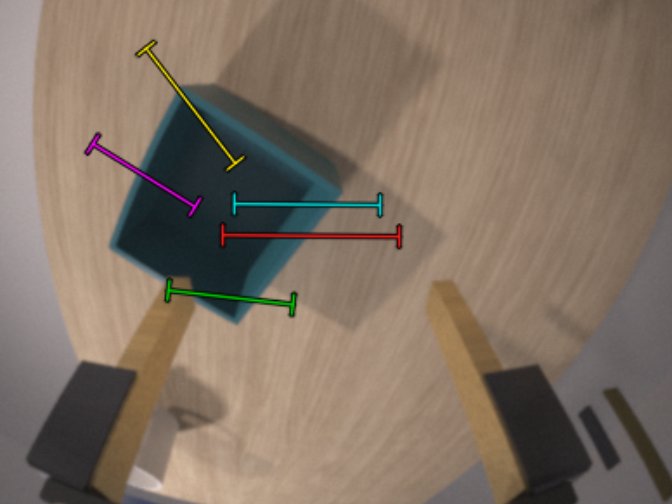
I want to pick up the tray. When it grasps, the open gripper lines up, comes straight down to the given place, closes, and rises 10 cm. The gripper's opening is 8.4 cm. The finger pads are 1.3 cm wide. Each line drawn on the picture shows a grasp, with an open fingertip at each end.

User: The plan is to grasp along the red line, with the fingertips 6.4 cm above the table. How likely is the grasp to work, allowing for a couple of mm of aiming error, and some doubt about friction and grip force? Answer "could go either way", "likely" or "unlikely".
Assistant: unlikely
